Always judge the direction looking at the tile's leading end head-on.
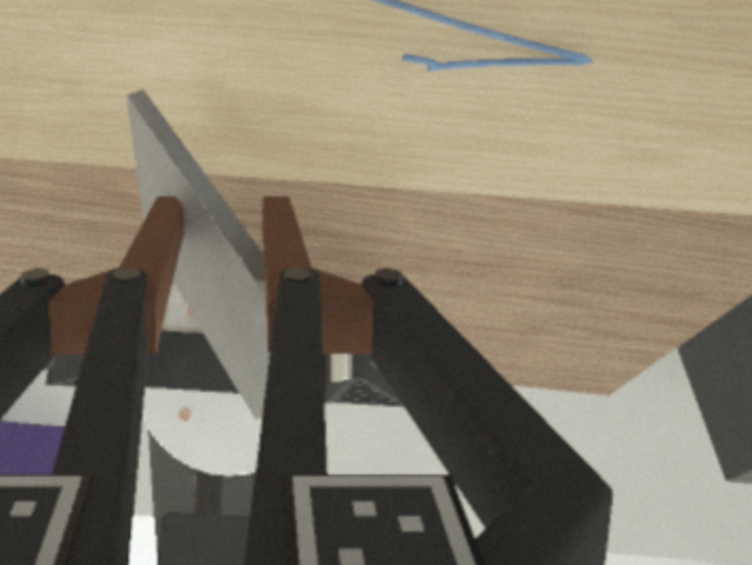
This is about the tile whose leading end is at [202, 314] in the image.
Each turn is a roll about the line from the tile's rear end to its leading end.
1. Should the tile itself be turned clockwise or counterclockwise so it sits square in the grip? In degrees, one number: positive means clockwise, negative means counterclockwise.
-29

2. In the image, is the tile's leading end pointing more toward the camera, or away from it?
away
